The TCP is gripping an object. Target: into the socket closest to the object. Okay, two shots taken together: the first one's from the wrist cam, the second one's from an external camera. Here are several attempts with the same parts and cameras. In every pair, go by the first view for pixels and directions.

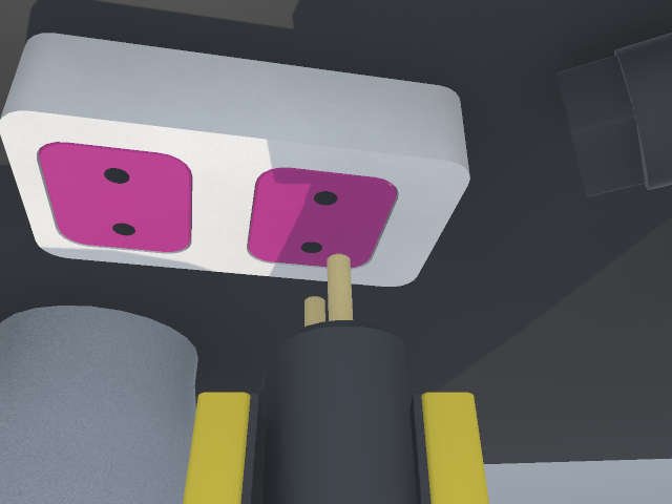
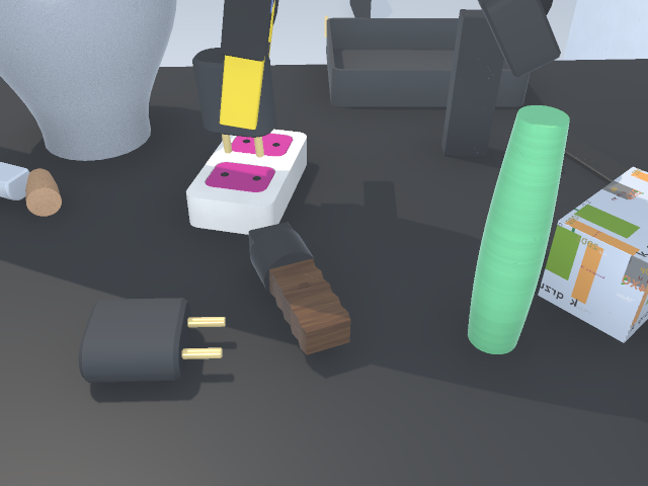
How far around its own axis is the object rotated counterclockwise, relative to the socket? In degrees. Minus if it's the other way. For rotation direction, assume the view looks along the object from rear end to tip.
-5
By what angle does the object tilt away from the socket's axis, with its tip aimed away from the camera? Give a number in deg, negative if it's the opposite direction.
-4
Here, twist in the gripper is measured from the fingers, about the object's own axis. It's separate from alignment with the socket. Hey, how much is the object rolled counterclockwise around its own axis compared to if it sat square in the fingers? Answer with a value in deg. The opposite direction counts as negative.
-15
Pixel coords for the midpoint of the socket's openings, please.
[318, 224]
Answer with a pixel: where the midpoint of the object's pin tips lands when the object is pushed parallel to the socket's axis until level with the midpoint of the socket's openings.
[326, 215]
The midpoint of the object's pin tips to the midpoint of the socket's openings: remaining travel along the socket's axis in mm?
15.6 mm

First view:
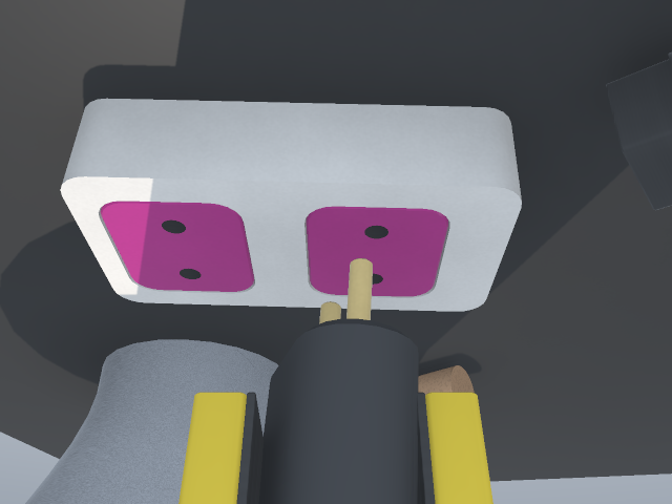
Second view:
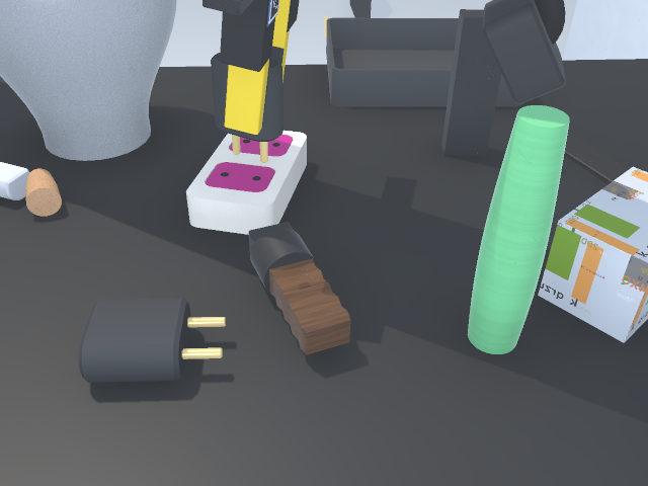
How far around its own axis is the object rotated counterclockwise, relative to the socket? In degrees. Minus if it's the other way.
-18
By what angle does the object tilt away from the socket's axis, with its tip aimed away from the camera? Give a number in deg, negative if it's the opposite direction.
0
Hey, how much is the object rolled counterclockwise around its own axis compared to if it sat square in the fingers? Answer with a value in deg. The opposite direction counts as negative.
-18
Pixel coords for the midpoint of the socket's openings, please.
[374, 256]
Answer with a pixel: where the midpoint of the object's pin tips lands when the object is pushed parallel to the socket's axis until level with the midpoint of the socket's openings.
[346, 245]
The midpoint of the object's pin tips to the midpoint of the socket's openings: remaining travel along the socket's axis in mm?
9.6 mm

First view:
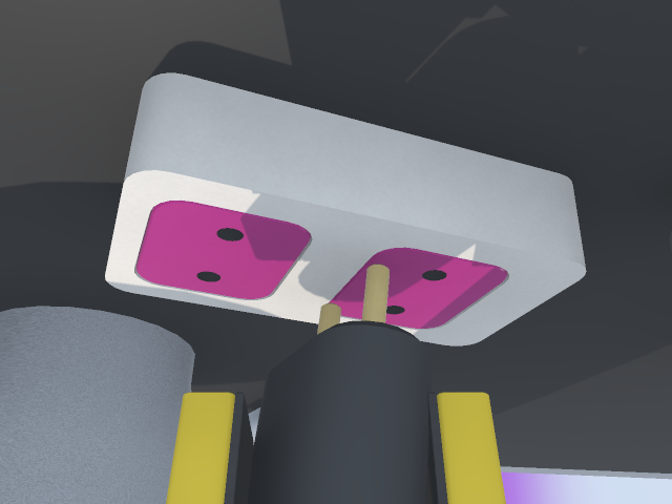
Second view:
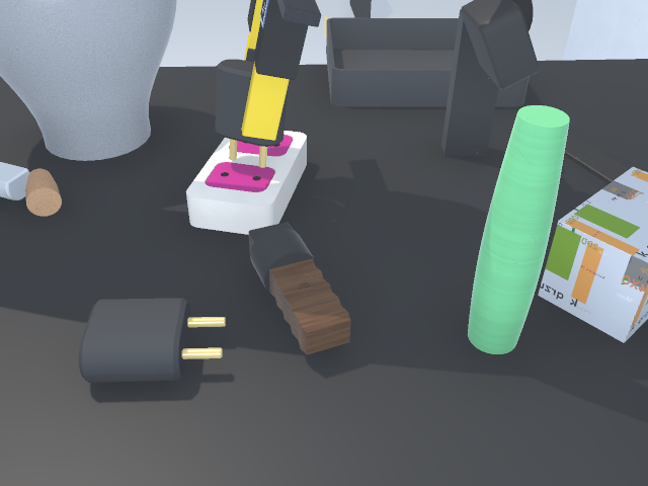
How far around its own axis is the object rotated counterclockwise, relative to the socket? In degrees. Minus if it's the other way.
-8
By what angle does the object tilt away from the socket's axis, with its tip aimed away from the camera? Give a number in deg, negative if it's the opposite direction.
+7
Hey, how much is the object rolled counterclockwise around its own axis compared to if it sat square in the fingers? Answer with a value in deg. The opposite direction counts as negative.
-29
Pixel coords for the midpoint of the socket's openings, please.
[413, 293]
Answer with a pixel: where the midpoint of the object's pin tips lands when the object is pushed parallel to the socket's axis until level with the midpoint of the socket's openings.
[354, 282]
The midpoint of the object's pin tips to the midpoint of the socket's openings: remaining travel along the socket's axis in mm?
1.4 mm

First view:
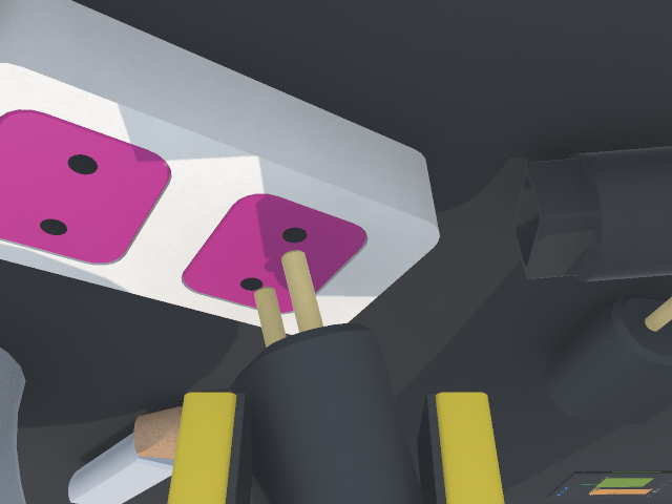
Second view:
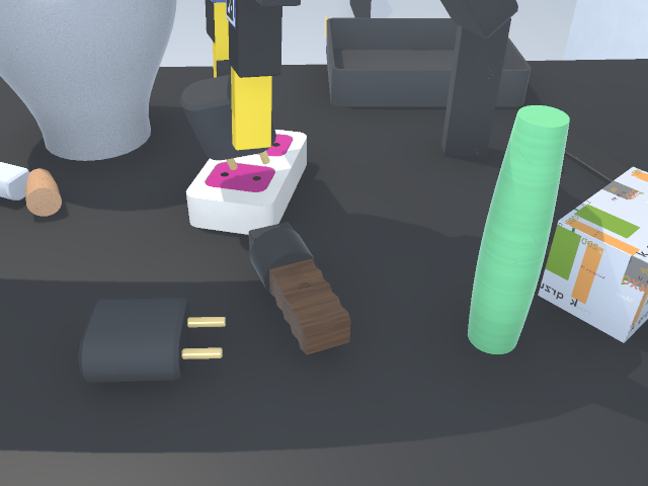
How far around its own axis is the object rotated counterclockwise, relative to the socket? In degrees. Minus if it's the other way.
+13
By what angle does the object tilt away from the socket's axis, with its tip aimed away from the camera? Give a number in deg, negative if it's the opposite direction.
-17
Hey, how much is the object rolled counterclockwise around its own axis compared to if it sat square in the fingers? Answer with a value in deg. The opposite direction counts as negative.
-22
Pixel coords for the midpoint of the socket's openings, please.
[272, 260]
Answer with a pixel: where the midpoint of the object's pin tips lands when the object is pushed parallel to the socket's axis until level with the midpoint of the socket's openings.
[277, 243]
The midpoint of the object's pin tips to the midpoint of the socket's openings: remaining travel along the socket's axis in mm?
7.1 mm

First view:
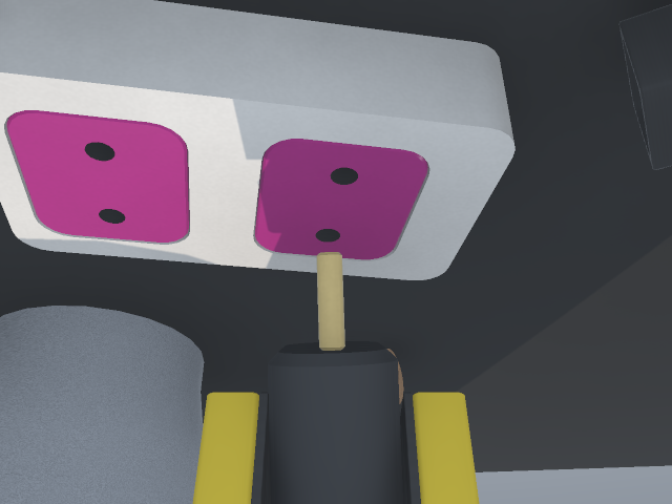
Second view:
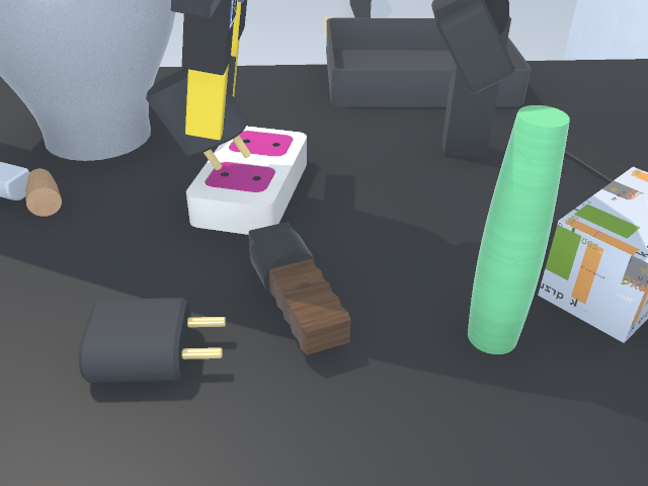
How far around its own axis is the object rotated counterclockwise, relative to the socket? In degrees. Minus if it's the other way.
+9
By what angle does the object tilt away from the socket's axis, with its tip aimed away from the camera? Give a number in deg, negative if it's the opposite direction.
-28
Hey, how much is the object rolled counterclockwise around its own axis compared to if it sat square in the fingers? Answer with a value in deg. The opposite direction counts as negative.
0
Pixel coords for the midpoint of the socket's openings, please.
[335, 207]
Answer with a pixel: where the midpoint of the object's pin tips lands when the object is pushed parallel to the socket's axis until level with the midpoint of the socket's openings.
[329, 219]
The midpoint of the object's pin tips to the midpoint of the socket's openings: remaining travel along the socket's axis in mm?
8.4 mm

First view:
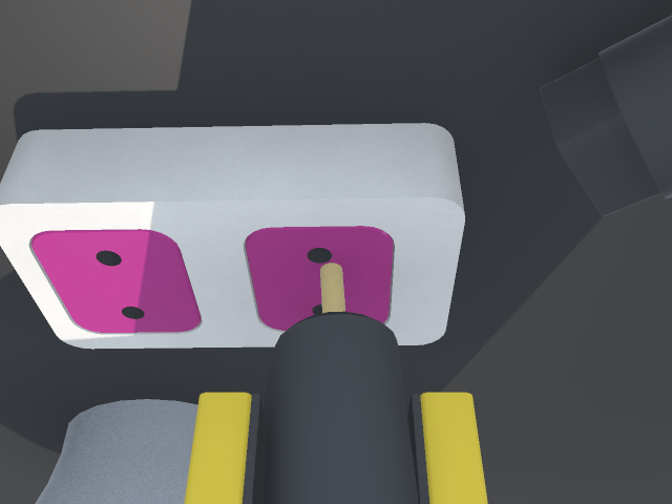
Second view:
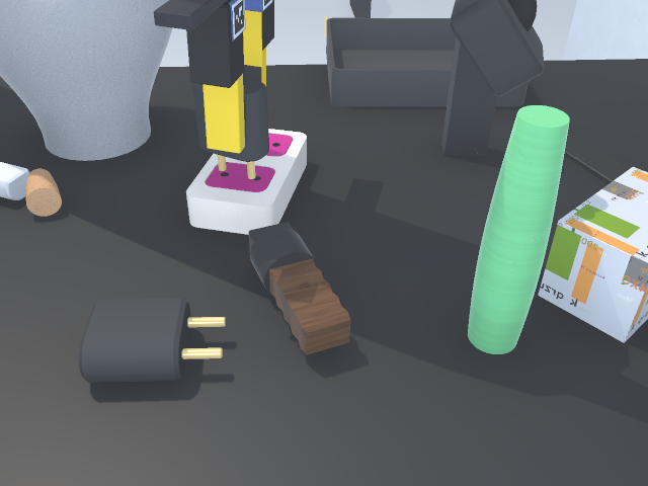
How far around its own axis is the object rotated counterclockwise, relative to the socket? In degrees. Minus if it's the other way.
-12
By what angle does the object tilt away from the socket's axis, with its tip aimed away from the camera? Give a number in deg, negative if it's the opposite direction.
+1
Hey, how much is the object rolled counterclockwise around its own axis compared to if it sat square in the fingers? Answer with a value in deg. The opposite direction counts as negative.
-11
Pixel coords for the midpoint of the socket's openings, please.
[321, 284]
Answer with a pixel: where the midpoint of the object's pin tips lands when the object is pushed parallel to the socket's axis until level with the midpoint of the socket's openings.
[322, 290]
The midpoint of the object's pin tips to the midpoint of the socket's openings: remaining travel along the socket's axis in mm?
1.6 mm
